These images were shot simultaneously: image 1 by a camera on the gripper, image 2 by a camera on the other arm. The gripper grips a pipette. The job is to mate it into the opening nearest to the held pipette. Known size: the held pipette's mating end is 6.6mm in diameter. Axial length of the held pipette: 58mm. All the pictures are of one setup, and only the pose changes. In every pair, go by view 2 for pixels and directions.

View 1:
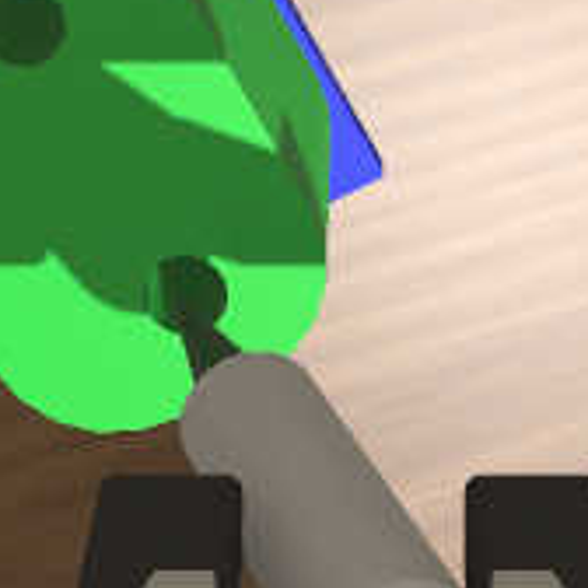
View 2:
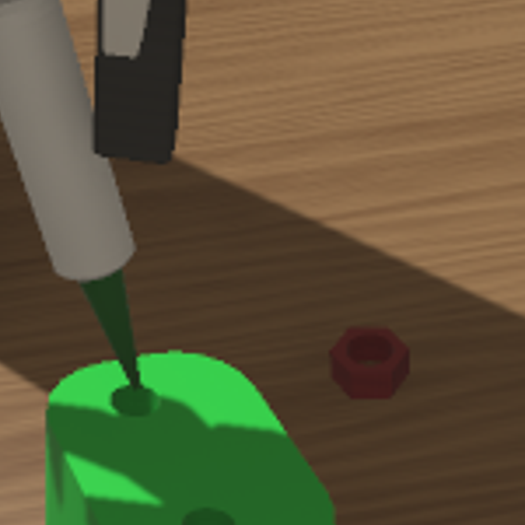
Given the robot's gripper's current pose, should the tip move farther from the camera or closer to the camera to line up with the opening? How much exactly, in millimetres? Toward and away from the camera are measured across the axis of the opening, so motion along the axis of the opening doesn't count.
0.0 mm
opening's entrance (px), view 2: (135, 400)

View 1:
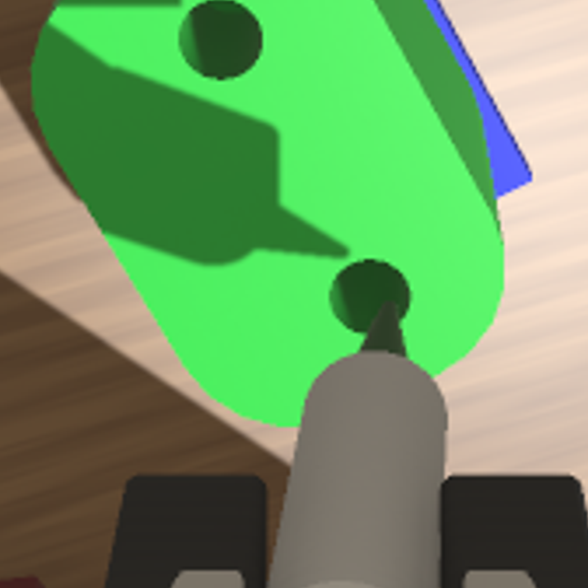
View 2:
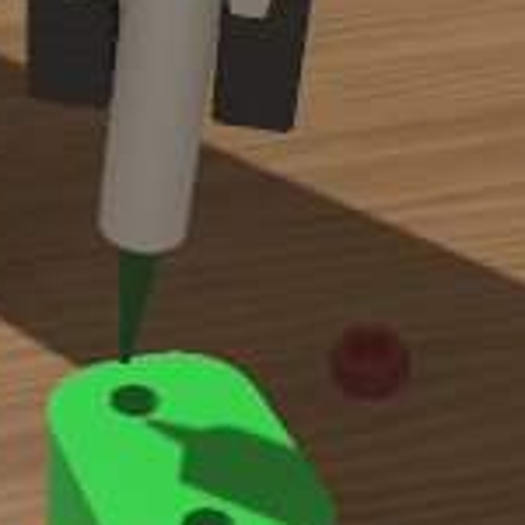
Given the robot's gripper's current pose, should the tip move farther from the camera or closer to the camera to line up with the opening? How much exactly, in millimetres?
2.6 mm farther
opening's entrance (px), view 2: (135, 400)

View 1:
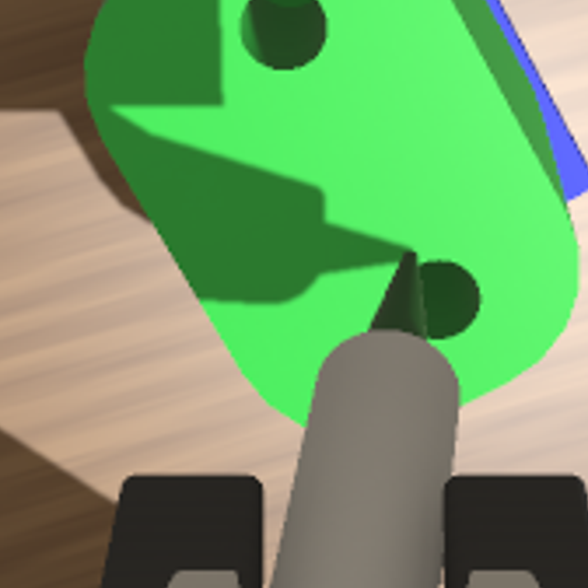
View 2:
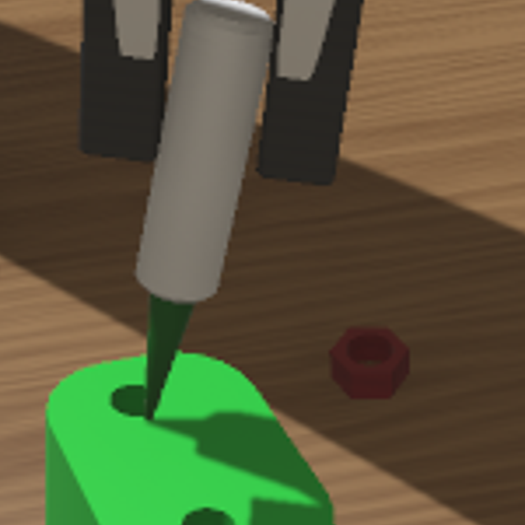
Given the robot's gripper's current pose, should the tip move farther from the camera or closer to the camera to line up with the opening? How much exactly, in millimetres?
4.2 mm farther
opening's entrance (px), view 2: (135, 400)

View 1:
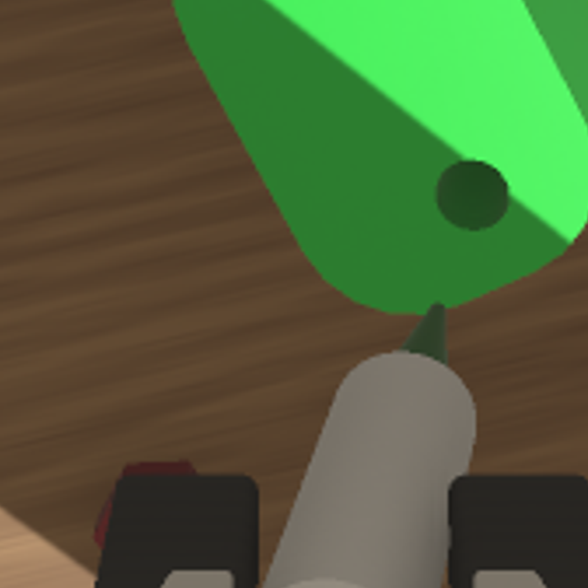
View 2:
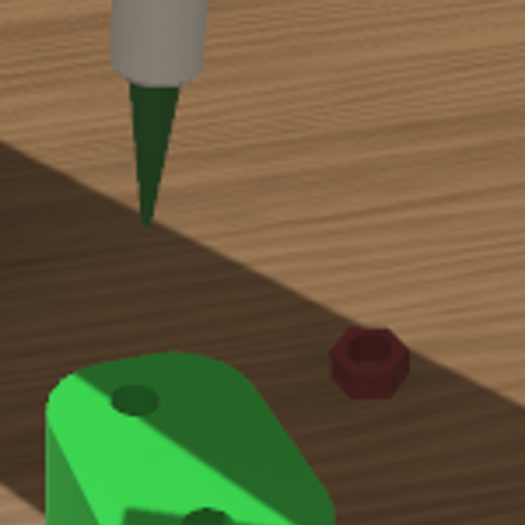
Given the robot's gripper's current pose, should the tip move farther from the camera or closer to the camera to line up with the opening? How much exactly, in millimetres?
0.2 mm closer
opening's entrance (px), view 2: (135, 400)

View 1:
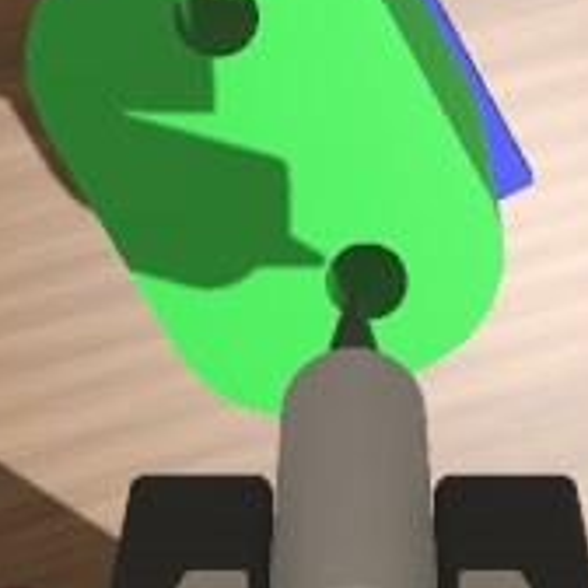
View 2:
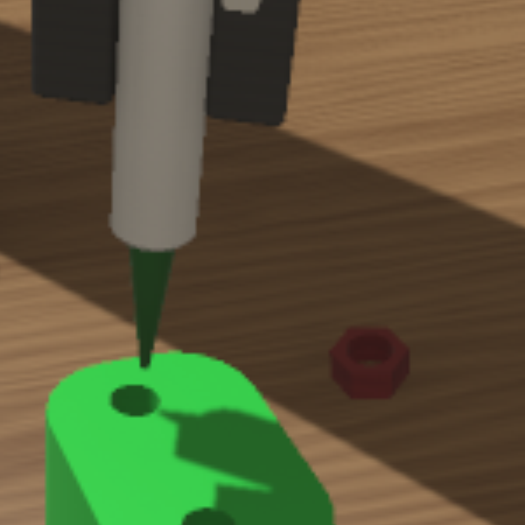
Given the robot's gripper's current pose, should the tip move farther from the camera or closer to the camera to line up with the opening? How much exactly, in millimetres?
1.0 mm farther
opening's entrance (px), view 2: (135, 400)

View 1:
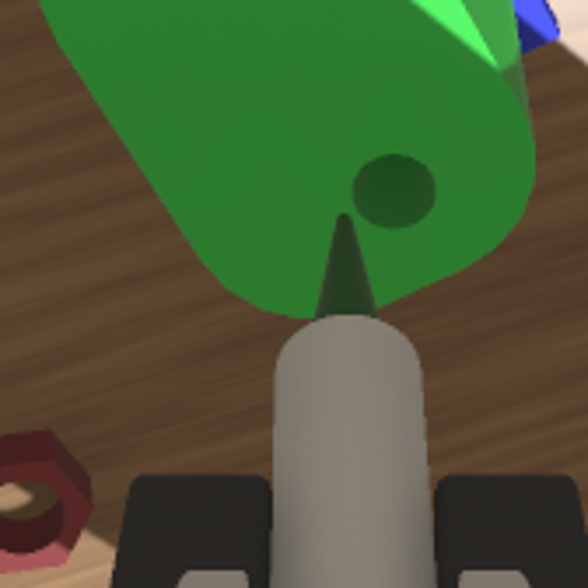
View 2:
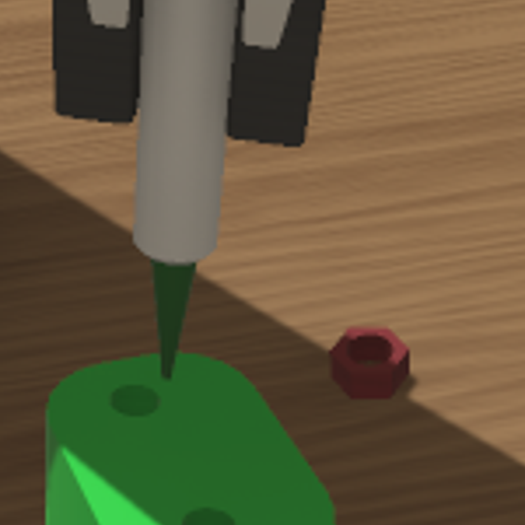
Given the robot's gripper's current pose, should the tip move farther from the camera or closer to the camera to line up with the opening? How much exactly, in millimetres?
0.4 mm farther
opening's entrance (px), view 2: (135, 400)
